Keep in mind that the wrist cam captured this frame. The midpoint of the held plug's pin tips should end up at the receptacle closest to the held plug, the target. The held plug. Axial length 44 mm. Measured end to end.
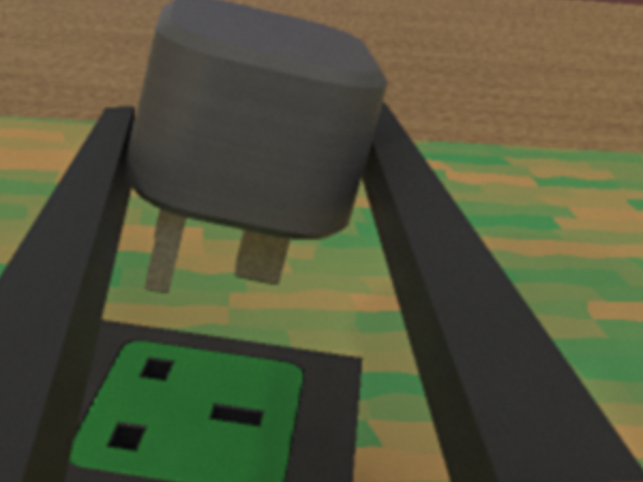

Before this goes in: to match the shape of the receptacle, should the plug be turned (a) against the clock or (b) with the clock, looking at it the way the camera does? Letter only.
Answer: b

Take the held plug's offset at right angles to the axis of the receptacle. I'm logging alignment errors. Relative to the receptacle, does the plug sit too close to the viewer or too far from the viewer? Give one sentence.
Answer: It sits too far from the viewer.

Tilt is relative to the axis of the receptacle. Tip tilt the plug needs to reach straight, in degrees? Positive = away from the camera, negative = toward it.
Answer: +2°

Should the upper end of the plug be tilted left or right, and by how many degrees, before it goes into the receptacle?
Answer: Left, 8 degrees

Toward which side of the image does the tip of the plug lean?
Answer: Left

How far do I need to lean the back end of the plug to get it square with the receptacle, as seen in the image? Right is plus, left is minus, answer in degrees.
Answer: -8°

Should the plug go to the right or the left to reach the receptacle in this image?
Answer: The left

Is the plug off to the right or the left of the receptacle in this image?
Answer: The right

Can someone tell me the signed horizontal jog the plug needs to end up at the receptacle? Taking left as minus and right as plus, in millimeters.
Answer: -1 mm
